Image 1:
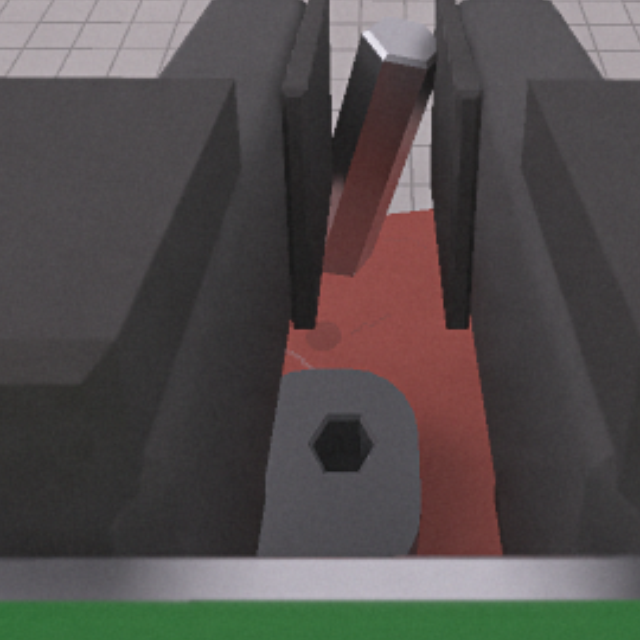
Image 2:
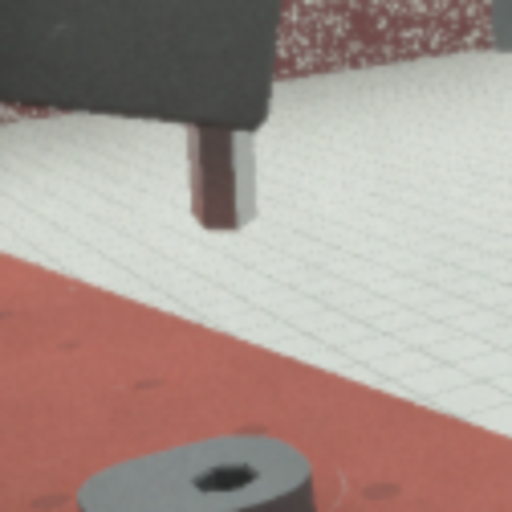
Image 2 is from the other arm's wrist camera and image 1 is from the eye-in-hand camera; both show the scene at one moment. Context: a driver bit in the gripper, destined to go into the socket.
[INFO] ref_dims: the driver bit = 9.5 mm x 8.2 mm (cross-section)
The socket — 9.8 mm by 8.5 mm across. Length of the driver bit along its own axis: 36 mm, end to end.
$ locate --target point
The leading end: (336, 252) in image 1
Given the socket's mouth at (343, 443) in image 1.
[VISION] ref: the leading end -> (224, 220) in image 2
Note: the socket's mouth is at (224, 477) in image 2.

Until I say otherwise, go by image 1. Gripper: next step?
Tilt the driver bit's back end 14° left, pivoting on its leading end. Shift the driver bit 5.7 mm closer to the camera. Then guide it straight in.

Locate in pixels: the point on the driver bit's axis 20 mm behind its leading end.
(371, 144)

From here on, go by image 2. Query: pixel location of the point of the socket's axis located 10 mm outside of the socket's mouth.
(215, 416)

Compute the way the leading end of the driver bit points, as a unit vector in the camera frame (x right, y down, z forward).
[-0.02, 0.83, 0.55]

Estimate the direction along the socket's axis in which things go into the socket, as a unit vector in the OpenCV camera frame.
[0.09, 0.93, 0.36]

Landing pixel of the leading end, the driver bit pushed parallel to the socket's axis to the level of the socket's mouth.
(259, 467)

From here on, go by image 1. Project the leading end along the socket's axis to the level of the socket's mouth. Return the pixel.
(343, 409)
